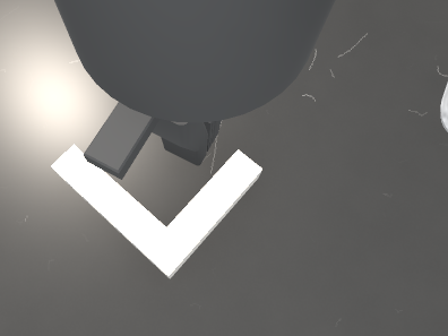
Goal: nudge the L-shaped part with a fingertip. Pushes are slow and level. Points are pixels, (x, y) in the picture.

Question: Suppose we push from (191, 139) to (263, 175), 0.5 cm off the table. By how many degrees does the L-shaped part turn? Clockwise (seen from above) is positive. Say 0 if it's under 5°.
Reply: 27

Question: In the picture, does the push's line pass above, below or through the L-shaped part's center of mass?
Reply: Above it
